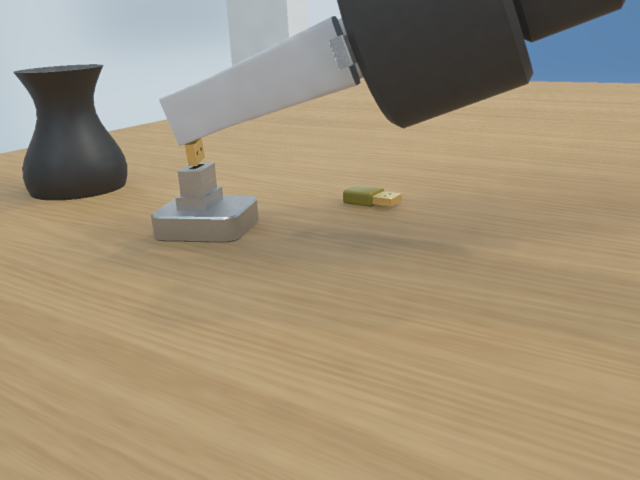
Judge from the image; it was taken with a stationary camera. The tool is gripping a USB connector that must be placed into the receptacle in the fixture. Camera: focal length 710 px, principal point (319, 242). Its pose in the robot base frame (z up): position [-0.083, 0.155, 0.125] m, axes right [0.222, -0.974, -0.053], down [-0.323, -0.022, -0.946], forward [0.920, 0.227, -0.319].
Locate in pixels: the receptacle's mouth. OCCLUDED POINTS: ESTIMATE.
(196, 166)

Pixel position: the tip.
(196, 161)

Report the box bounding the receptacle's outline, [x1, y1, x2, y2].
[187, 164, 205, 169]

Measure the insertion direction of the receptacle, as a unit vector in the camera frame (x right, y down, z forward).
[0.05, 0.95, 0.32]

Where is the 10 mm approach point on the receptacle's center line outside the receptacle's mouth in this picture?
(194, 147)

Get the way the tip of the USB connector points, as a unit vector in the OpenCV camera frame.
[0.09, 0.87, 0.48]

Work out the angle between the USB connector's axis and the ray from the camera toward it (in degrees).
69°

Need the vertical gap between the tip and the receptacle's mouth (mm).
2 mm

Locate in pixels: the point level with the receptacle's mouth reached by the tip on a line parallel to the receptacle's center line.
(197, 166)

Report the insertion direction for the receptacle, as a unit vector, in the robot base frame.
[0.00, 0.00, -1.00]

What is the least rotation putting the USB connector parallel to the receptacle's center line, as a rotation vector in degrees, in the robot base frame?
[0, 10, 0]

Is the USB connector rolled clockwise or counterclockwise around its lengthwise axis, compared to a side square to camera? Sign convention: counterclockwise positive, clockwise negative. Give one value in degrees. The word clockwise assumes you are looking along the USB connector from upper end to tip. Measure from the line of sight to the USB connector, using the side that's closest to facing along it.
-25

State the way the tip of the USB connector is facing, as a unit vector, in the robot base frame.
[0.18, 0.01, -0.98]

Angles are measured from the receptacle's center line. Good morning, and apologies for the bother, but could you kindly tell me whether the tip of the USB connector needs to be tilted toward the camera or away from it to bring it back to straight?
Toward

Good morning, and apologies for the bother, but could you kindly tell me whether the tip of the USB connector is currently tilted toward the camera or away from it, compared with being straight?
Away

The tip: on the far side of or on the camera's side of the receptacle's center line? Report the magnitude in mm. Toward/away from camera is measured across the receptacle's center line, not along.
Hard to tell from this view: somewhere between 6 mm to the camera's side and 4 mm to the far side. I'd look again from closer, or from another side.

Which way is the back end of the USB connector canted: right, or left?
It's canted left.

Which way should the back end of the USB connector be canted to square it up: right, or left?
It should be canted right.
